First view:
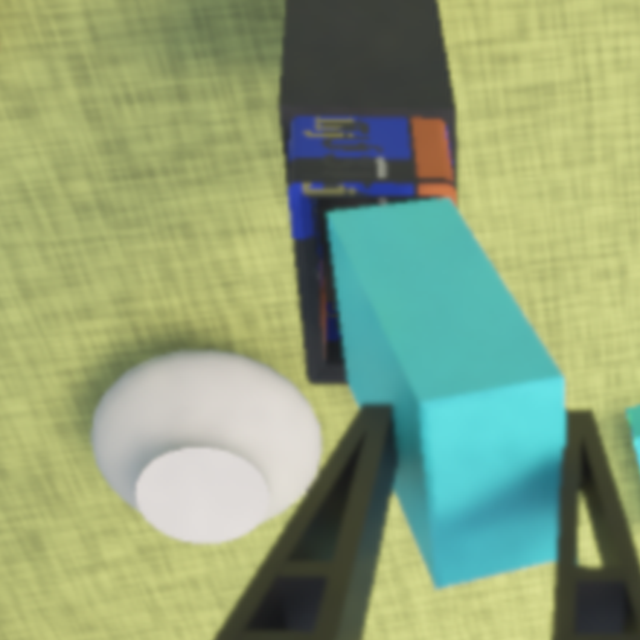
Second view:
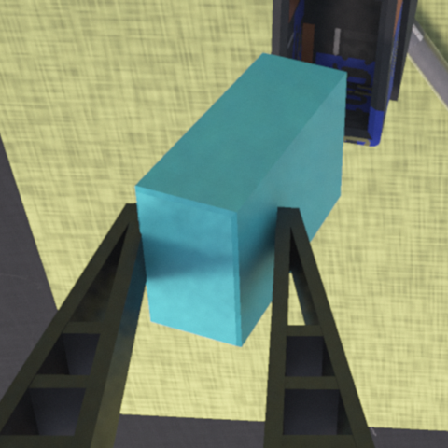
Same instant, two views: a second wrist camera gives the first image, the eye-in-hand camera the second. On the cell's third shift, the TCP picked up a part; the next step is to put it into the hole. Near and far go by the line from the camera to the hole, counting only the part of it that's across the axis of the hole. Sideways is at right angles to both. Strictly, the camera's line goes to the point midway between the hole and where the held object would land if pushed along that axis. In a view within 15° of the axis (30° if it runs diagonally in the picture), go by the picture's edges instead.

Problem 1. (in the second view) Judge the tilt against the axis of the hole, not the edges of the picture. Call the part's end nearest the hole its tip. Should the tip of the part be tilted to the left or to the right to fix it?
The tip should be tilted to the left.
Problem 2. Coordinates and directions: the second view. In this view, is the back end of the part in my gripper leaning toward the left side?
Yes
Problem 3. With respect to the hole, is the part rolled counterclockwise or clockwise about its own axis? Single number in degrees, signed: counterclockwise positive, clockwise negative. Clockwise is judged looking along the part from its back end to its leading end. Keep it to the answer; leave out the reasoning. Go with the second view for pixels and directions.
2
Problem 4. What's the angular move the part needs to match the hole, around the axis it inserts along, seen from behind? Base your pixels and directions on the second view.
2 degrees clockwise
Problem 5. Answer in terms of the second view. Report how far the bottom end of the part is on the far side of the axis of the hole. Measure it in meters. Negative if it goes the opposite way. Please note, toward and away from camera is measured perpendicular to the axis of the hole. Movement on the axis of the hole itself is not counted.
0.0061
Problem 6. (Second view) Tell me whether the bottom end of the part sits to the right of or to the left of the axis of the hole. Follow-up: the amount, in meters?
0.0007 m left
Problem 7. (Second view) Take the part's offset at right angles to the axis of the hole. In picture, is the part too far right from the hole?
No
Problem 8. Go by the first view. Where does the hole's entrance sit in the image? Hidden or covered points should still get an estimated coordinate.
(379, 289)
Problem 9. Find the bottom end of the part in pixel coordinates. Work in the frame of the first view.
(396, 292)
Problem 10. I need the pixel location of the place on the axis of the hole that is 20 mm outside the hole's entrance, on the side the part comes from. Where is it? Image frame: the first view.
(383, 376)
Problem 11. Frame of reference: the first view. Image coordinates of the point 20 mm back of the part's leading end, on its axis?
(442, 380)
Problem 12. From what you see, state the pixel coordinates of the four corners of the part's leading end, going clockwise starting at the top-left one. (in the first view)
(331, 214), (444, 200), (454, 361), (351, 379)
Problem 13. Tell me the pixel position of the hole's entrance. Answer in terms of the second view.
(329, 65)
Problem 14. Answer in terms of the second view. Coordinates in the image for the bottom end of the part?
(304, 125)
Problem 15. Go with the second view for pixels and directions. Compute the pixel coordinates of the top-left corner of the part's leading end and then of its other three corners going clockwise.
(267, 54), (344, 73), (339, 190), (268, 172)
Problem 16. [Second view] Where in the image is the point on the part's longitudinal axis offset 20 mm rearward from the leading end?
(253, 190)
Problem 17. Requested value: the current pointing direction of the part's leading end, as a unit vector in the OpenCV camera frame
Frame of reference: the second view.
[0.28, -0.59, 0.75]
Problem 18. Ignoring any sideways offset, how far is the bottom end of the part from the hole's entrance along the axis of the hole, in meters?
0.0106 m
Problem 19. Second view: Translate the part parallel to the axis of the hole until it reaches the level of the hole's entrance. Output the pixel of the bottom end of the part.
(315, 93)
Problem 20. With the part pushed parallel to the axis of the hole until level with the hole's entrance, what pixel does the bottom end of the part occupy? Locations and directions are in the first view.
(393, 248)
